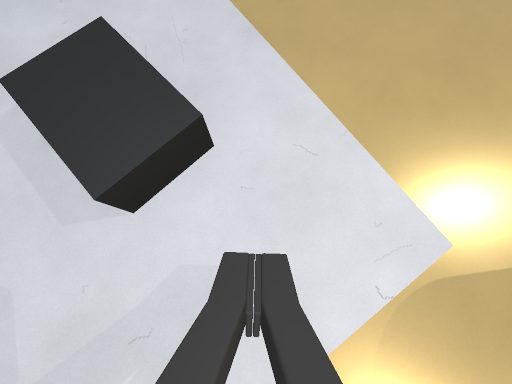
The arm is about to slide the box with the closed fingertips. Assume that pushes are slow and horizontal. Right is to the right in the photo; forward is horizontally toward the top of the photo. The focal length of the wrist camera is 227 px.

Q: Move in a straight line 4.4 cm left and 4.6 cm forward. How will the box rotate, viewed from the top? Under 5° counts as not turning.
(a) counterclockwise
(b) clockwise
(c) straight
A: c
